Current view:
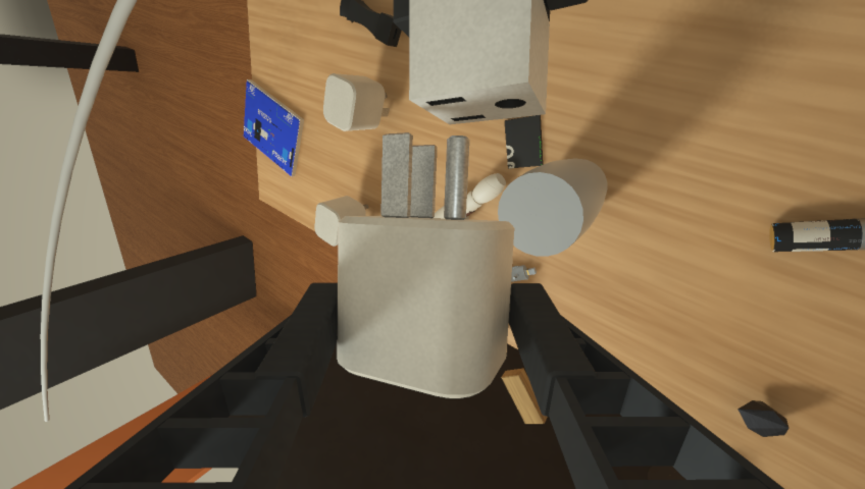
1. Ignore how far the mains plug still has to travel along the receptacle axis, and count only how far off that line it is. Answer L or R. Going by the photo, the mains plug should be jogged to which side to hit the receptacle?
R

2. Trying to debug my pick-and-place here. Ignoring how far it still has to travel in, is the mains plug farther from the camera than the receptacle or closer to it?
Farther

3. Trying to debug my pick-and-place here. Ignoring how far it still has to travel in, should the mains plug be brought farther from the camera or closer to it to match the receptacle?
Closer
